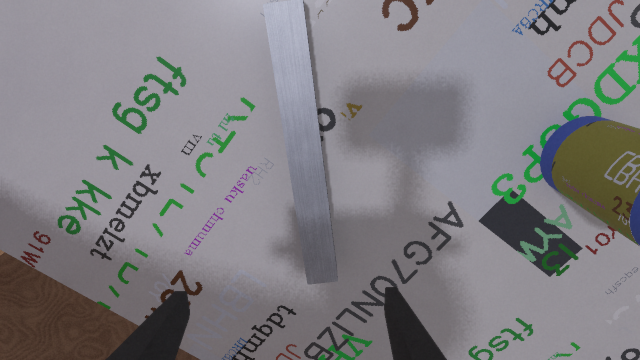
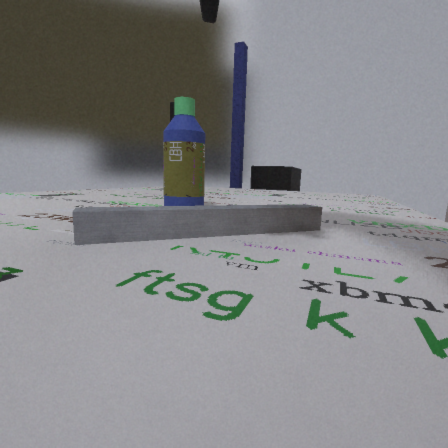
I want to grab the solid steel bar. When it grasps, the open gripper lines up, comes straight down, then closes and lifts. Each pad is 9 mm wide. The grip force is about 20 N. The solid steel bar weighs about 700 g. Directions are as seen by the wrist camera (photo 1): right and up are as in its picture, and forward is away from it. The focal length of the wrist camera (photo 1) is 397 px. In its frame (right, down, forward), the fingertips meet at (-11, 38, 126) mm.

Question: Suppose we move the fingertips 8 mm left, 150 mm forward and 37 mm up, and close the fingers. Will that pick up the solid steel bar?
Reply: Yes

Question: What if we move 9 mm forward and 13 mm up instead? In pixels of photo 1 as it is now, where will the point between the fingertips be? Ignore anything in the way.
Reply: (287, 252)

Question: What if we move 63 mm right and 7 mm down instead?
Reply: (485, 320)

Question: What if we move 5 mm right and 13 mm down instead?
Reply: (302, 340)
